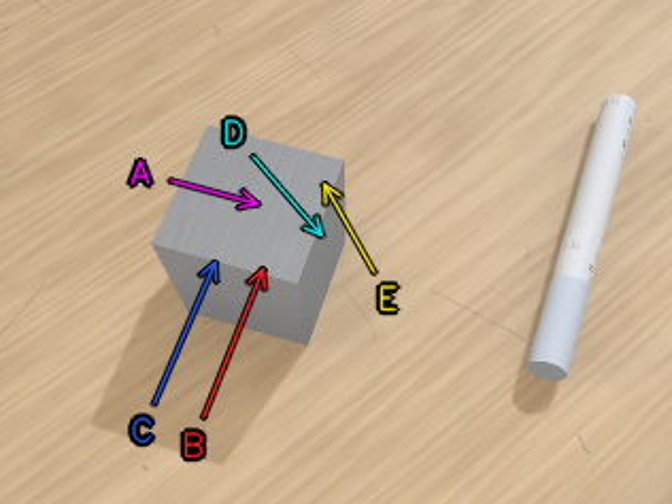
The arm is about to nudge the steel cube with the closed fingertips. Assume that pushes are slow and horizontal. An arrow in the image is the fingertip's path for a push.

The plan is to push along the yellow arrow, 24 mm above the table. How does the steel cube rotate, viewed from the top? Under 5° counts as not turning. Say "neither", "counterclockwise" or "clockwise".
counterclockwise
